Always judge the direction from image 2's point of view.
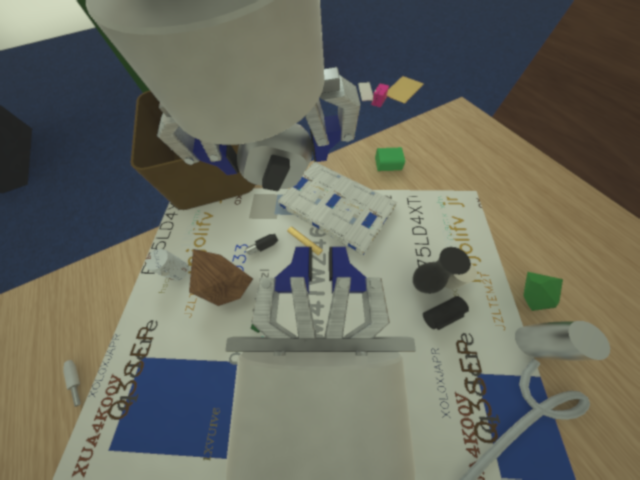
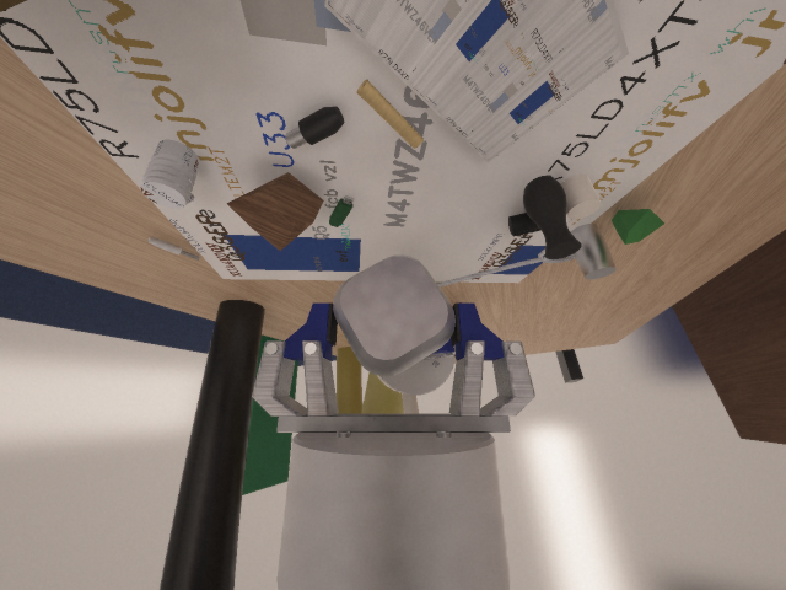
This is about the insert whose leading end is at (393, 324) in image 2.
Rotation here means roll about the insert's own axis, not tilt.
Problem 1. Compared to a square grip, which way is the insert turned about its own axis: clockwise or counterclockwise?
counterclockwise
